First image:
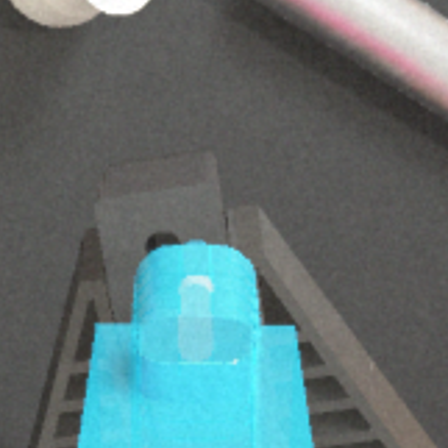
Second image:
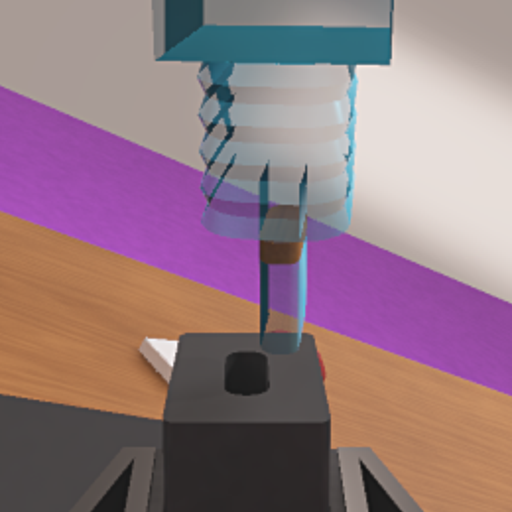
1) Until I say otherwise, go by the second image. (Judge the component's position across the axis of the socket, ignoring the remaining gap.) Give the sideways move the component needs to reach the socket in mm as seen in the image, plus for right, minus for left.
-4.7 mm

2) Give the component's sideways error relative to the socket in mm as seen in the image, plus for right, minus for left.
+4.7 mm

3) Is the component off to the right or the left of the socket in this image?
The right

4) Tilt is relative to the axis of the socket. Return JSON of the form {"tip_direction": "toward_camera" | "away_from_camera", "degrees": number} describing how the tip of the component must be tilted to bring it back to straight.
{"tip_direction": "toward_camera", "degrees": 8}

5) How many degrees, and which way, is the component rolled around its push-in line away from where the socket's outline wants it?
9° clockwise.

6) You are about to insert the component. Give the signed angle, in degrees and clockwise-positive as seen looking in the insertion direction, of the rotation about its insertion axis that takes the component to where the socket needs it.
-9°

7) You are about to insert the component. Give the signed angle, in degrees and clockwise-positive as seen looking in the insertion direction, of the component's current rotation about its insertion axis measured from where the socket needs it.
+9°
